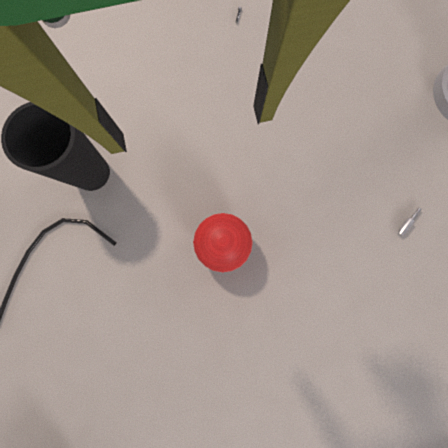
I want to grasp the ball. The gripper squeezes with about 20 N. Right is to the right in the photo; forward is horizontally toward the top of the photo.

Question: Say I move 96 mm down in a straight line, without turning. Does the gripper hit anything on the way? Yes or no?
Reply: No
